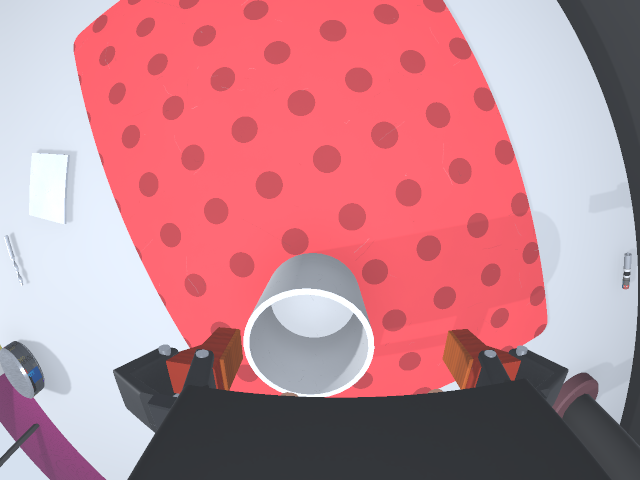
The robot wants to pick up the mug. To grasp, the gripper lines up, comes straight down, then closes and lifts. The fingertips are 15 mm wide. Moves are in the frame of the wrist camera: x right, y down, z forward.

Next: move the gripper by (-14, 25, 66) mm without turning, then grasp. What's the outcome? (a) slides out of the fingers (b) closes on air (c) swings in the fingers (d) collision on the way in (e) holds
e

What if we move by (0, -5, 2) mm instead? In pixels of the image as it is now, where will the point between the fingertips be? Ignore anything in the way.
(345, 336)

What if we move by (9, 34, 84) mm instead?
(347, 352)

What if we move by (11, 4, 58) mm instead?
(355, 321)

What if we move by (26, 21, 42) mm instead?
(384, 356)

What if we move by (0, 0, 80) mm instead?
(335, 306)

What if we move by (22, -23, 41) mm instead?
(379, 280)

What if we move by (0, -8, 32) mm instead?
(341, 311)

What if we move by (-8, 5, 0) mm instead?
(326, 359)
